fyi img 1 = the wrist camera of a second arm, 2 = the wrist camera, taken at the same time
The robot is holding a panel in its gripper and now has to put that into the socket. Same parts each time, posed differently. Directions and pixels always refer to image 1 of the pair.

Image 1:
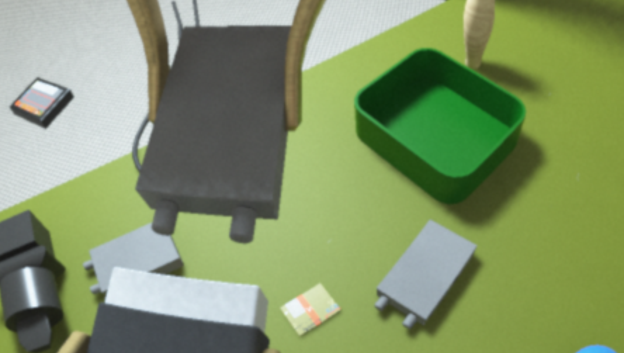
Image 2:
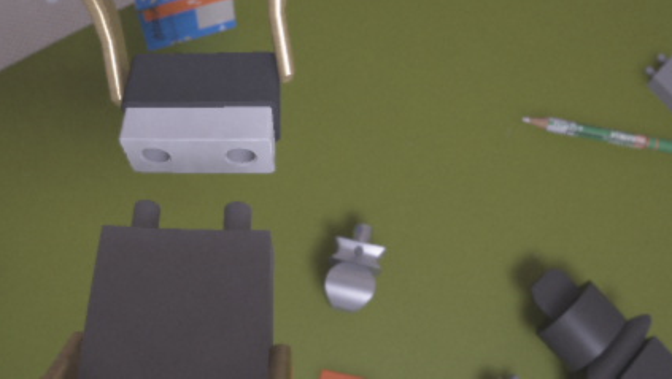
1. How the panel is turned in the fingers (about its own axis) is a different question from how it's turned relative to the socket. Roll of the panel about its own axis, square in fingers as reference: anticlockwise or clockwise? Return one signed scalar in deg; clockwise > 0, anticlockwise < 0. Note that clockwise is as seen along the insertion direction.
0.0
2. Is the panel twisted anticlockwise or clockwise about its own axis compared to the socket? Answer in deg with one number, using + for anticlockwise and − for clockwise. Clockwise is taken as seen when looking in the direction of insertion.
0.0
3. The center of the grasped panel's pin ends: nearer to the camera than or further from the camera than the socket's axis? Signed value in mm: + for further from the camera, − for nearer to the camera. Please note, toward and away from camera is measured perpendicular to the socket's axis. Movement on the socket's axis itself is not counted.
0.0
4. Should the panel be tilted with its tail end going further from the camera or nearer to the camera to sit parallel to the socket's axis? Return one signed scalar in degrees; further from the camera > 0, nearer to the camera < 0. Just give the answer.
0.0

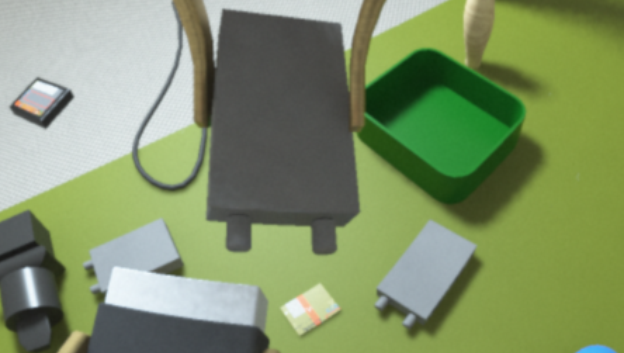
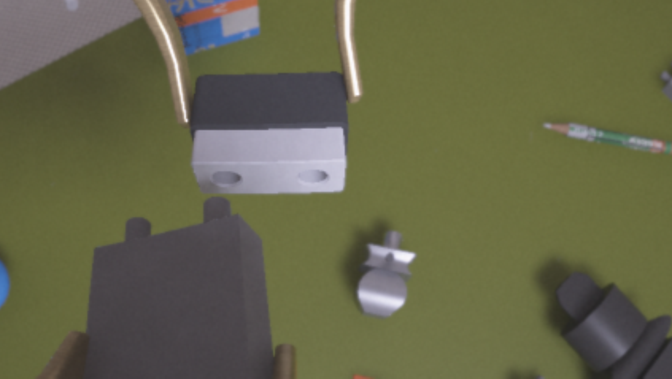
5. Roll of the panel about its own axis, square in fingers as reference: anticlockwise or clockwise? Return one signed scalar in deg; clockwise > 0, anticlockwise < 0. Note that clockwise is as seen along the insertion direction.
-18.5
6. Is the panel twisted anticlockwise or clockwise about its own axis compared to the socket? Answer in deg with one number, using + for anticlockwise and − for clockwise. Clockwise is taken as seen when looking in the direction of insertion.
18.2
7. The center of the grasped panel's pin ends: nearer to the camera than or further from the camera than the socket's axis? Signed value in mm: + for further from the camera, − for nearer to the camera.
-6.9
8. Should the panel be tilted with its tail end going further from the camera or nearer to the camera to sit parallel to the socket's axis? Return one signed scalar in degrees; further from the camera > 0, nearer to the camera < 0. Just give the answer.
4.1

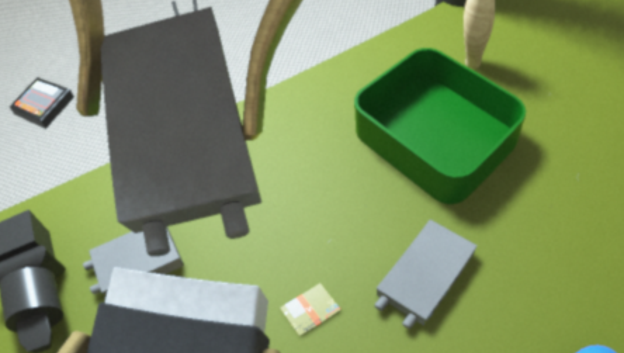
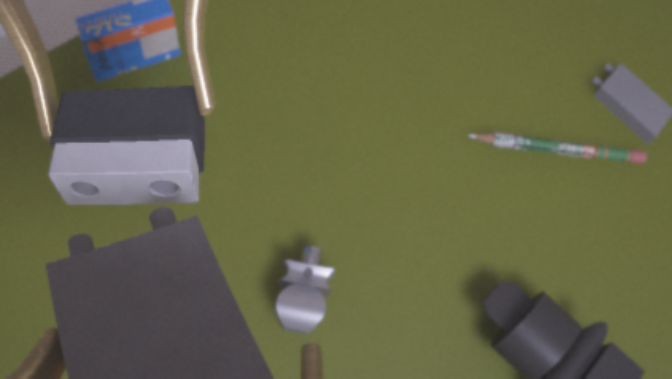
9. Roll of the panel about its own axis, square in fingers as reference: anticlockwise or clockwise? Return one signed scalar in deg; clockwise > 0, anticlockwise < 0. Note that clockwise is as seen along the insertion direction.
-2.5
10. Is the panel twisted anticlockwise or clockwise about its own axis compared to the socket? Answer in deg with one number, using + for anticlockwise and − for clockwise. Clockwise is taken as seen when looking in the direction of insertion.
1.4
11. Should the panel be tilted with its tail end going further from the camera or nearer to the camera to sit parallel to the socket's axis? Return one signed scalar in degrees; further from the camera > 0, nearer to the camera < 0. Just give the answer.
2.5

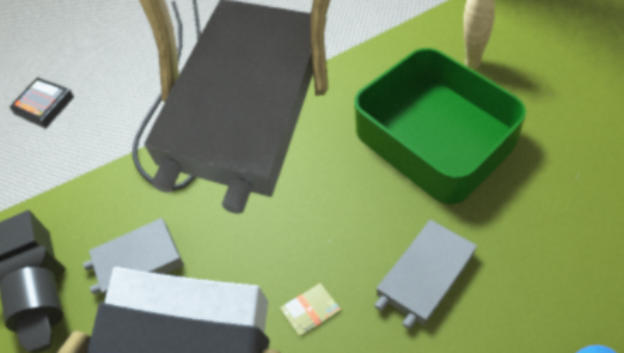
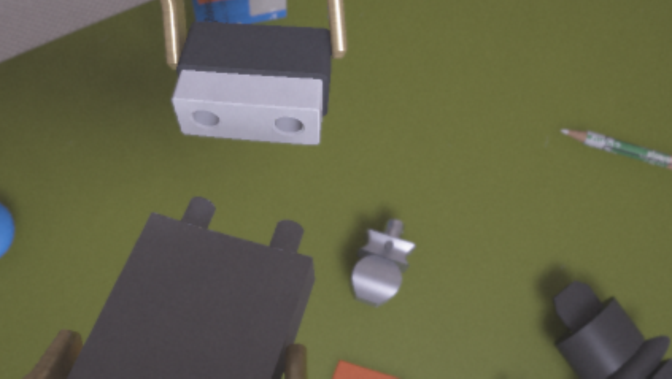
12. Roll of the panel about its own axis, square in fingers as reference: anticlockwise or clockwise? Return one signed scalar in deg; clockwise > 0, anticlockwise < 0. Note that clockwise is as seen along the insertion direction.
-2.5
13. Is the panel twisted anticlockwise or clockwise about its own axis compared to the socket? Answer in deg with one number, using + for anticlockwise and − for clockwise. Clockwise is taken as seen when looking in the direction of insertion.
2.7
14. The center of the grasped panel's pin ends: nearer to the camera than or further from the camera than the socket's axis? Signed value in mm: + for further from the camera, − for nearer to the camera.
2.7
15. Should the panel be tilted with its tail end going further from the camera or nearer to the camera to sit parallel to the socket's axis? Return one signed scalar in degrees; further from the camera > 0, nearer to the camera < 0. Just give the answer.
4.2

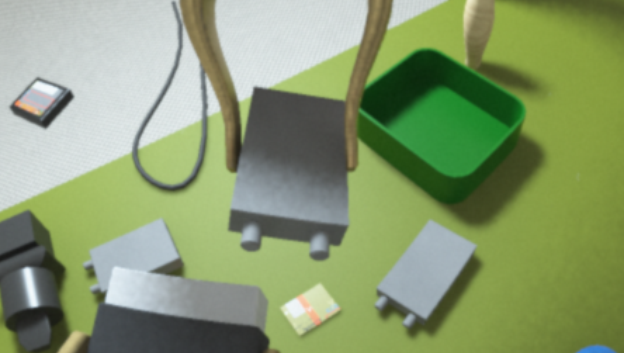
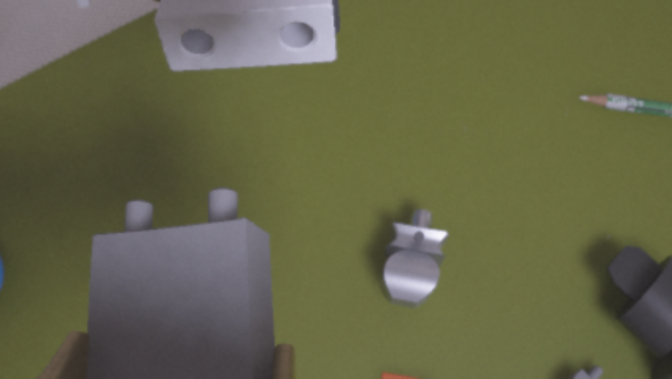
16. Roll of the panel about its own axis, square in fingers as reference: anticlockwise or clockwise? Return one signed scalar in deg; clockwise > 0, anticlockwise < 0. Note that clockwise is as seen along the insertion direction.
-17.1
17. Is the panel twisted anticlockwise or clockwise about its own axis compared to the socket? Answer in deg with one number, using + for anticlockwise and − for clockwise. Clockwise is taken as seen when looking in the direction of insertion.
13.5
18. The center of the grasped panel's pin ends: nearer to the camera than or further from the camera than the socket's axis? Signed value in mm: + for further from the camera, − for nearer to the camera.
24.1
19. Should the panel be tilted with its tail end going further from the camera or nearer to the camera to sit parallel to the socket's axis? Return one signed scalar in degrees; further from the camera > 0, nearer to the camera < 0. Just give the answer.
-13.8
